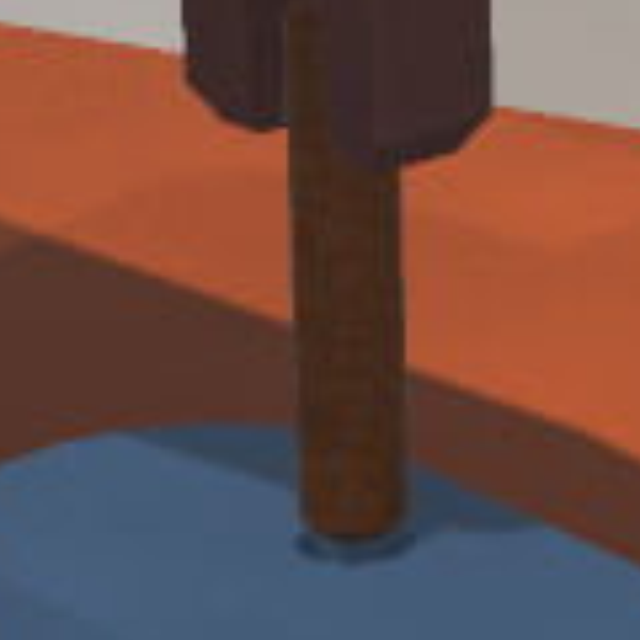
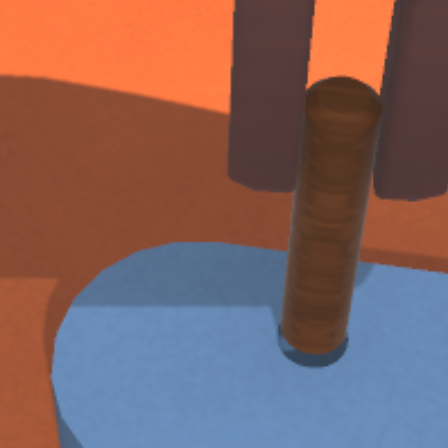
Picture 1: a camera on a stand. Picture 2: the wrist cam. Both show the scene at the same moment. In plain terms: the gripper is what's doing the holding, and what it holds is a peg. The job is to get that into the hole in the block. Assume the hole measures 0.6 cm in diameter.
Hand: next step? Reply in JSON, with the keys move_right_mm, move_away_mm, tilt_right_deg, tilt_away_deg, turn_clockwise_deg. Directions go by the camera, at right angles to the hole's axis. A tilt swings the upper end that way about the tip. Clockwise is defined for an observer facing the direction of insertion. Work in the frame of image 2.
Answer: {"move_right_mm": 0.0, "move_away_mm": 0.0, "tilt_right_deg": 0, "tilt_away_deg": 0, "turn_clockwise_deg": 0}
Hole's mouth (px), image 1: [355, 542]
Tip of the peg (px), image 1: [354, 529]
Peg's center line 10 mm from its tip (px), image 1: [349, 340]
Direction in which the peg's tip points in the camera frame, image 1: [-0.01, 0.95, 0.30]
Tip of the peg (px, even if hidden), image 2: [312, 332]
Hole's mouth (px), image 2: [312, 337]
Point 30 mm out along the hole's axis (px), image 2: [346, 78]
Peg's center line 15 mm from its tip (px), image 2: [328, 216]
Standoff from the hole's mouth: 0.07 cm
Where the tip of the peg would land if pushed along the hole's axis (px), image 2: [312, 337]
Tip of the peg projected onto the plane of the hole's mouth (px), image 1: [355, 542]
